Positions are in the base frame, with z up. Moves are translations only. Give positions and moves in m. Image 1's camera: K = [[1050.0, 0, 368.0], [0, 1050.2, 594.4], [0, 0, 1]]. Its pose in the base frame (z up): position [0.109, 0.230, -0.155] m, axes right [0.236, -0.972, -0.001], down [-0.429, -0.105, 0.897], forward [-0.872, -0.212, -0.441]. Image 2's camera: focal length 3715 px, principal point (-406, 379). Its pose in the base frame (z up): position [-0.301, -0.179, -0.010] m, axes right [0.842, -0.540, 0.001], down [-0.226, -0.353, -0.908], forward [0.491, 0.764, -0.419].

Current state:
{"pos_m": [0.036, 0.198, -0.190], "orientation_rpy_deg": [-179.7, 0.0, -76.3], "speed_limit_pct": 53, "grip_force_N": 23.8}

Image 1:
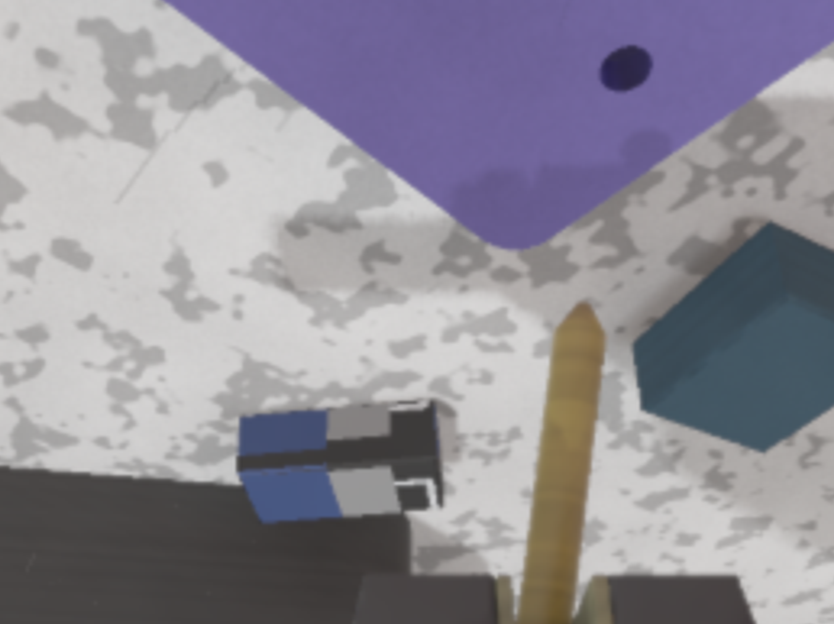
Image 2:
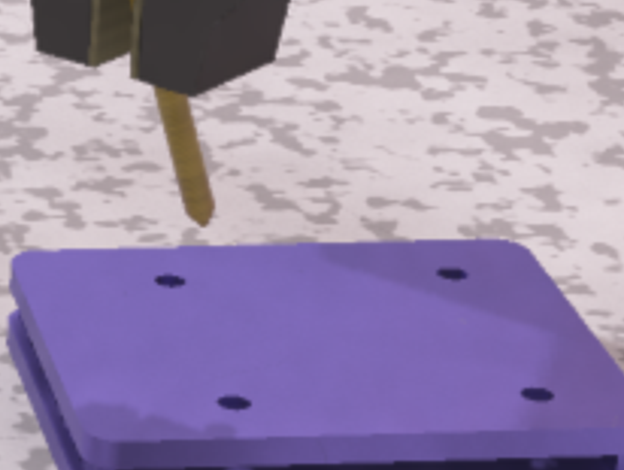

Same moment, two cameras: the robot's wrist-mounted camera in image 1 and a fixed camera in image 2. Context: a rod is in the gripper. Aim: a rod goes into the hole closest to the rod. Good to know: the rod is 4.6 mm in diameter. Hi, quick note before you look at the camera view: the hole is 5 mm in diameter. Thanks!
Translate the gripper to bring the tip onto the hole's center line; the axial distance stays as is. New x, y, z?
[0.040, 0.193, -0.190]
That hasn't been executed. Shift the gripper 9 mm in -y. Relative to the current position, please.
[0.000, -0.009, 0.000]
